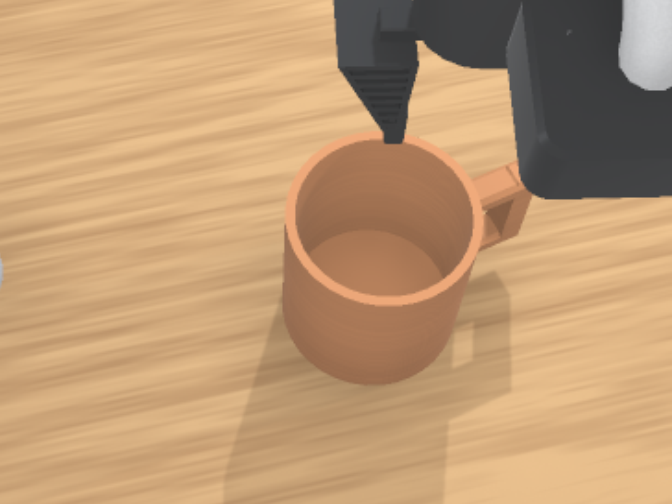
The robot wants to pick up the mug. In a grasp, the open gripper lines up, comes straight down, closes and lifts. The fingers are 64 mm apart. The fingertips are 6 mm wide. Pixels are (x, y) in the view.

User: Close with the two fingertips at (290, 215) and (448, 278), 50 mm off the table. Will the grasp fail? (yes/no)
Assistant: yes
